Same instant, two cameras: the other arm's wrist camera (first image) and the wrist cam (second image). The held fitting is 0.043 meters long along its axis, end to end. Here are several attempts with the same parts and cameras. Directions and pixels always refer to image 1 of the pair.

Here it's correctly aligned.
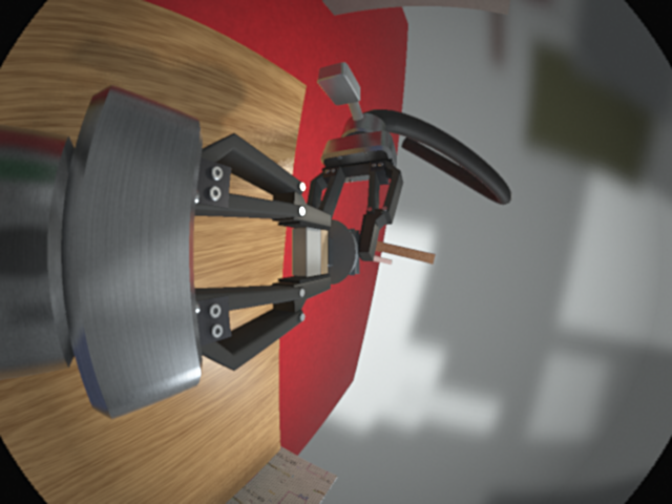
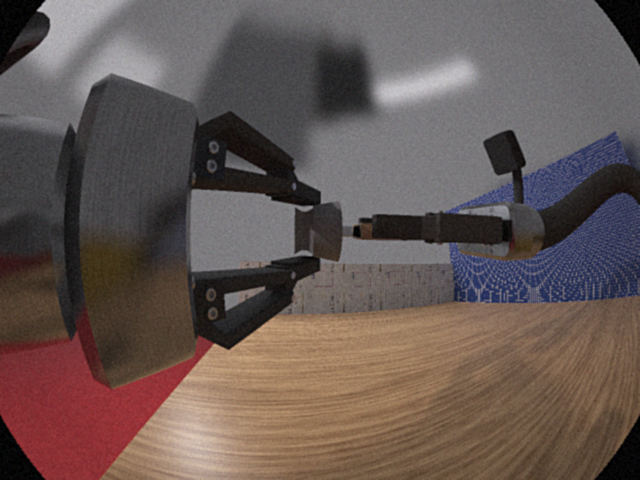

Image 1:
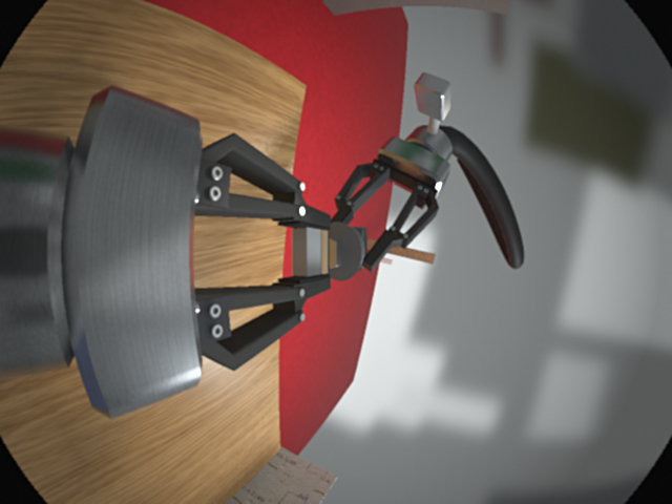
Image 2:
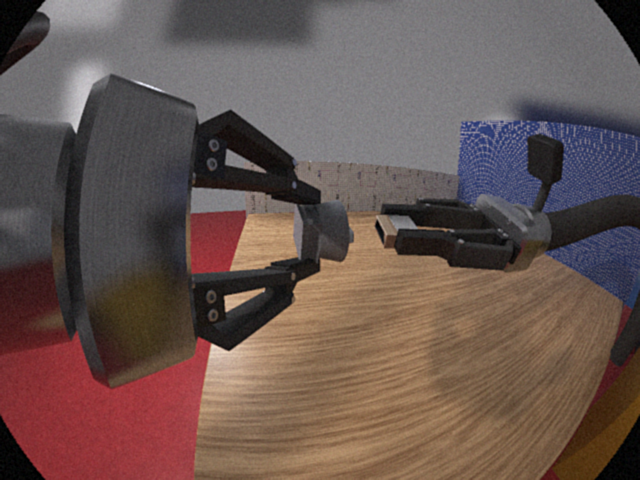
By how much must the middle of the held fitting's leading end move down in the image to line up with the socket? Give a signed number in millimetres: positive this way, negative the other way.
-1.9

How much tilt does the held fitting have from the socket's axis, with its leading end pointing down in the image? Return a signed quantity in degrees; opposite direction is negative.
+10

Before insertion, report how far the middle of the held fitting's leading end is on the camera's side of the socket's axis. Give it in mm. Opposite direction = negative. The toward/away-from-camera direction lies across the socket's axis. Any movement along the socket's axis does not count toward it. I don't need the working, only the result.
-1.5
